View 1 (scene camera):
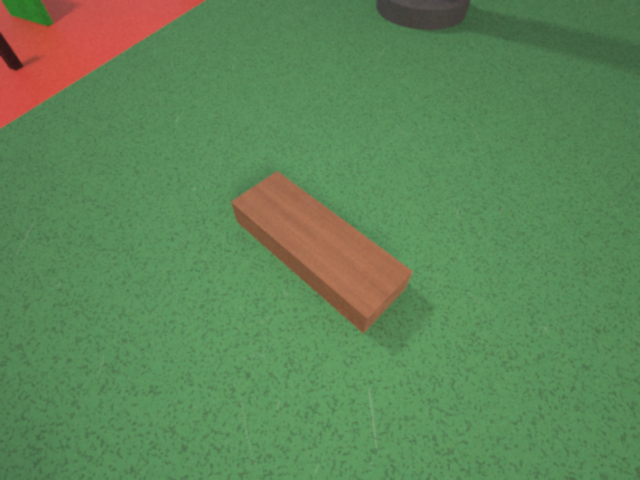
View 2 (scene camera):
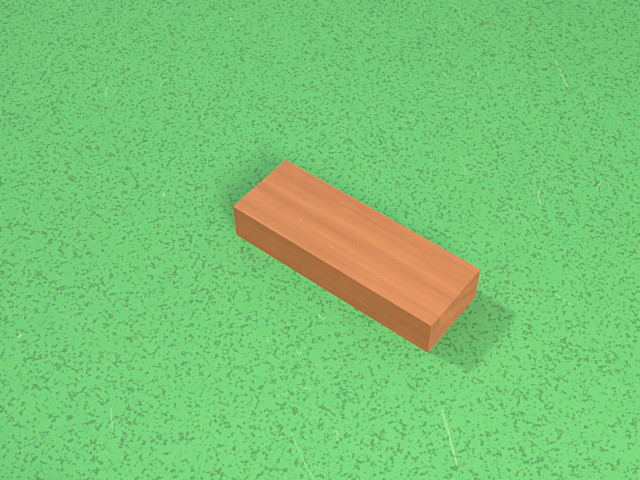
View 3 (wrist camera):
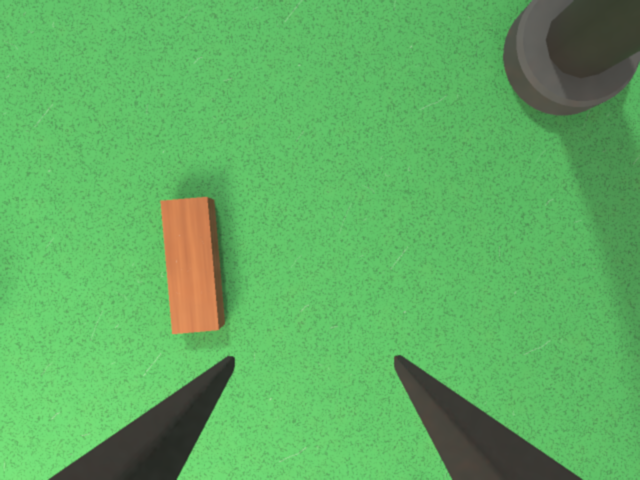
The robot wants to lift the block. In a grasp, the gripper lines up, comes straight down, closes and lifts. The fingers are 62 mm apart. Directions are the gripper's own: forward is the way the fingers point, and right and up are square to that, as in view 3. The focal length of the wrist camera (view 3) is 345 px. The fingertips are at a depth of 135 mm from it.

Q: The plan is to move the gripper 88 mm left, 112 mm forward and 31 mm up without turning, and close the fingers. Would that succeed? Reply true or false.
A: true

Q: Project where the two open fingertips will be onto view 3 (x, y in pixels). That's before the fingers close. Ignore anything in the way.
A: (147, 262) and (234, 262)

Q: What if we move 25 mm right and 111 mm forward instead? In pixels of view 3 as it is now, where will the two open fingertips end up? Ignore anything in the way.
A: (305, 306) and (392, 306)

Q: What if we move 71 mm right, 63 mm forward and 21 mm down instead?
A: (383, 359) and (490, 359)

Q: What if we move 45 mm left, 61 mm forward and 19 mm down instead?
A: (179, 358) and (290, 357)

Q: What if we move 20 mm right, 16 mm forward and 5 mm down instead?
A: (289, 360) and (430, 360)
